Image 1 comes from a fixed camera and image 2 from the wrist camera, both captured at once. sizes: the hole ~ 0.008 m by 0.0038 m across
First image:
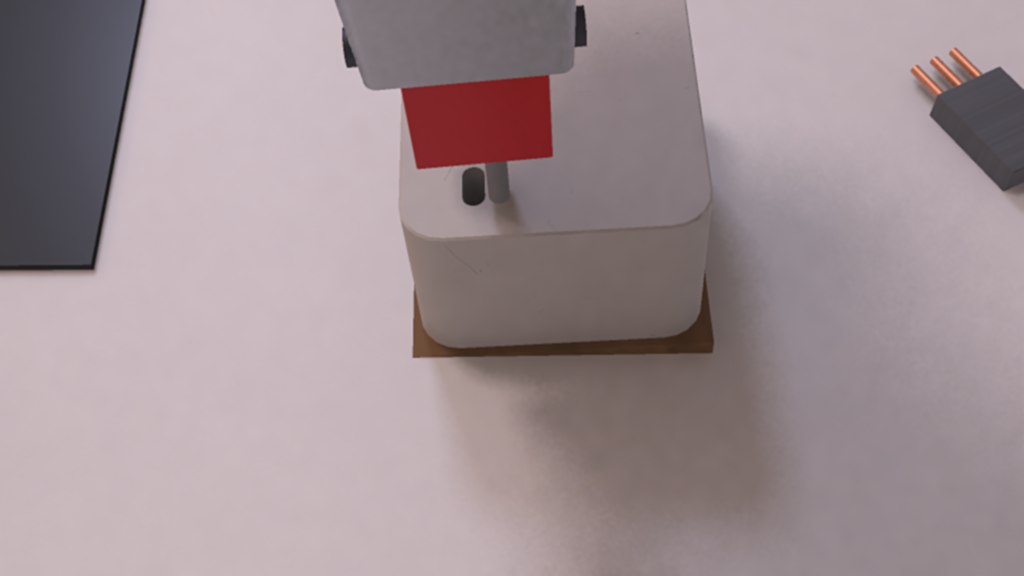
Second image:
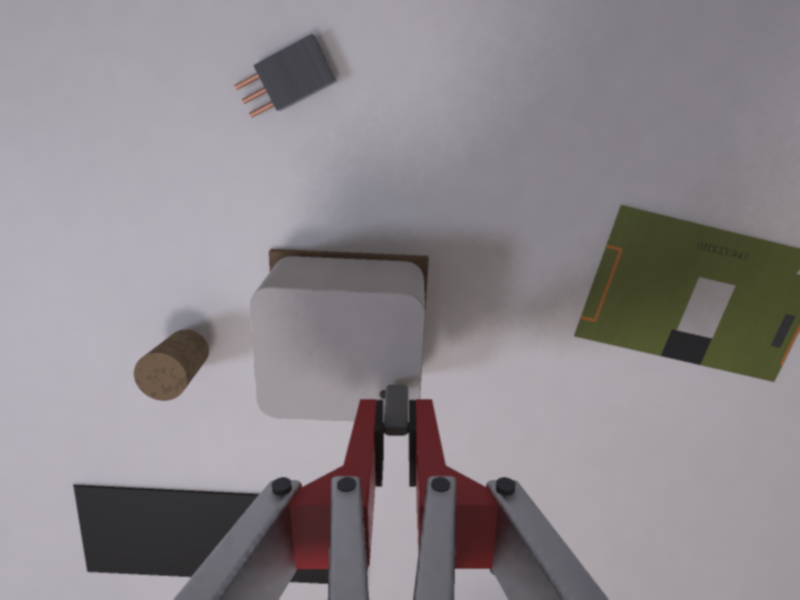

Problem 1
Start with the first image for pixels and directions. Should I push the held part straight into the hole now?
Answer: No. Twist the held part 2° clockwise, as seen from its rear end. Move the held part 4.0 mm to the left and 2.4 mm away from the viewer. Then push it straight in.
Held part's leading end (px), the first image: (498, 185)
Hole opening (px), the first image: (473, 186)
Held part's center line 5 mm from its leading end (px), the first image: (496, 166)
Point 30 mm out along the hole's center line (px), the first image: (456, 56)
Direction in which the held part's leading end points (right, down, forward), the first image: [0.06, 0.54, 0.84]
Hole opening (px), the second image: (390, 394)
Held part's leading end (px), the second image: (396, 388)
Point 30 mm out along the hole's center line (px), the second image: (386, 449)
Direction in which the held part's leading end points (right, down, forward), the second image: [0.00, -0.37, 0.93]
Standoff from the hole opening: 2.5 mm
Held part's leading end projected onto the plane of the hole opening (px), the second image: (397, 384)
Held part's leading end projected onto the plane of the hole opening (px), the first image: (499, 195)
